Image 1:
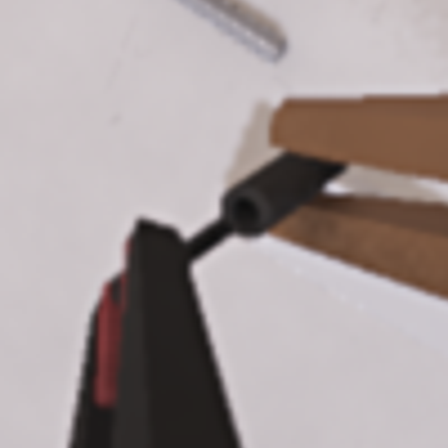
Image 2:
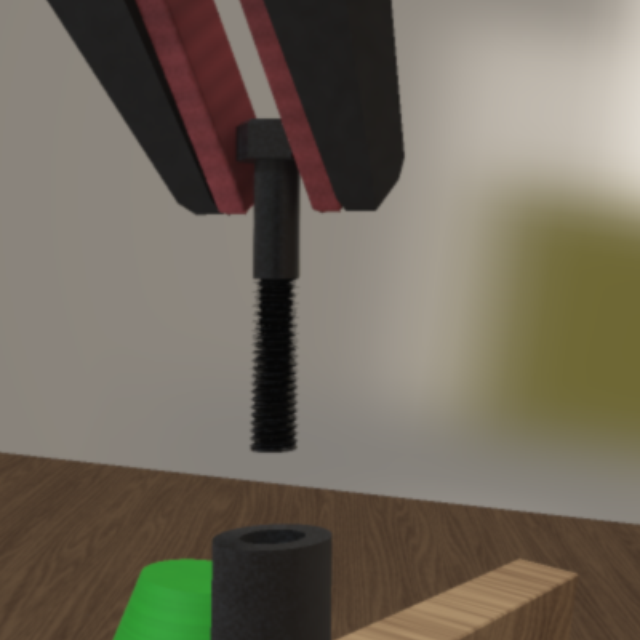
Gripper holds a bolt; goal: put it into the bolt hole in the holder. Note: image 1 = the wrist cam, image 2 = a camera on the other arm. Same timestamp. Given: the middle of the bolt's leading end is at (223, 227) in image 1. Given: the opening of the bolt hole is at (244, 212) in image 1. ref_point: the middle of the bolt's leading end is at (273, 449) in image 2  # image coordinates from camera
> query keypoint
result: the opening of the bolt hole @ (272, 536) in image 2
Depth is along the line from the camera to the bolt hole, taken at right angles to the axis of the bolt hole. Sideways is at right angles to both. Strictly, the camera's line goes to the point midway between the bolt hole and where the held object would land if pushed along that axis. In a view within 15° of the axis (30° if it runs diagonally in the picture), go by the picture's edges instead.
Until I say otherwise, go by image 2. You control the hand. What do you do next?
It's lined up and straight, so push it straight in.
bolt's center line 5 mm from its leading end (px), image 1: (202, 243)
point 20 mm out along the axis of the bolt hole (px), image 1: (157, 274)
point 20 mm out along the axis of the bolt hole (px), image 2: (277, 214)
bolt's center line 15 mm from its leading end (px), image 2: (277, 209)
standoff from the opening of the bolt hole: 5.3 mm
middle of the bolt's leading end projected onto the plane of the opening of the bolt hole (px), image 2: (272, 536)
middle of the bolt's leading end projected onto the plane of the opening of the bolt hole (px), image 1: (244, 212)
